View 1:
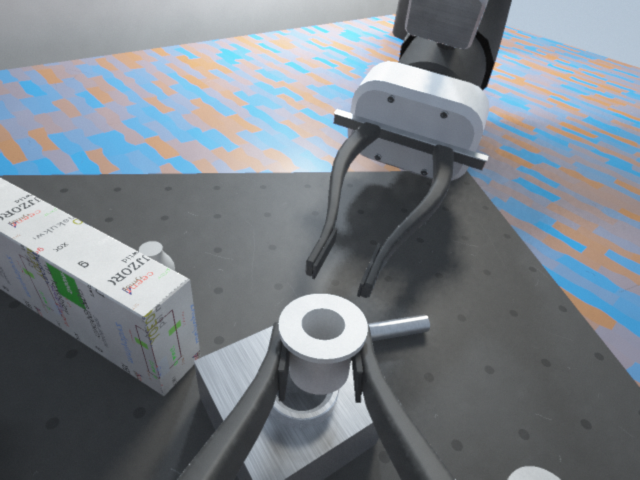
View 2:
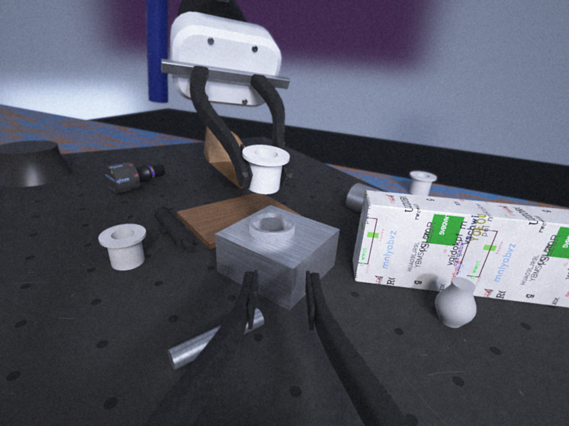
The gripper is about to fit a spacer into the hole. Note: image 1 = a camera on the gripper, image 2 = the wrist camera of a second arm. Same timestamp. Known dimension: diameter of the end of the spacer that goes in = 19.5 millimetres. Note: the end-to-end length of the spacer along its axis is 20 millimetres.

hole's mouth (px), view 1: x=302, y=382
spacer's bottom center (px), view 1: x=319, y=368
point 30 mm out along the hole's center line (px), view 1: x=309, y=332
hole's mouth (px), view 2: x=272, y=221
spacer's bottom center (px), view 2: x=262, y=186
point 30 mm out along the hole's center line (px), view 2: x=274, y=174
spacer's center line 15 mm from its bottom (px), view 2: x=265, y=162
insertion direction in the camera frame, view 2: [-0.05, 0.90, 0.44]
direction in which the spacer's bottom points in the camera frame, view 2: [-0.13, 0.85, 0.51]
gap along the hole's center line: 20.9 mm
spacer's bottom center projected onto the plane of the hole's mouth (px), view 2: x=262, y=217
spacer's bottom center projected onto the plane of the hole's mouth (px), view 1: x=313, y=401
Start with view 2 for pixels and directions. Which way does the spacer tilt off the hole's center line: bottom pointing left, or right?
left
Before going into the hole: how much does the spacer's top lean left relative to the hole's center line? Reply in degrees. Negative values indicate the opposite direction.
-4
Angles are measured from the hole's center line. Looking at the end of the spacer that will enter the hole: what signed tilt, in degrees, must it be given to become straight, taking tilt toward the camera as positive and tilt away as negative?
5°
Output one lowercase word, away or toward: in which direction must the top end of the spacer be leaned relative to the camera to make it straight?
away
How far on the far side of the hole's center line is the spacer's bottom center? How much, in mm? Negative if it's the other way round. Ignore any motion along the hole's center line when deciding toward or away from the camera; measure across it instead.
5.2
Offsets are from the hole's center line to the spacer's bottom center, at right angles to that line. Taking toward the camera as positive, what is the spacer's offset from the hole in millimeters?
-5.2 mm
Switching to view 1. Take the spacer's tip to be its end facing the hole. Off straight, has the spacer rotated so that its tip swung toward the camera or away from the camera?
Toward the camera
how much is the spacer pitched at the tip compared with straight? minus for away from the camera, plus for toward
+6°
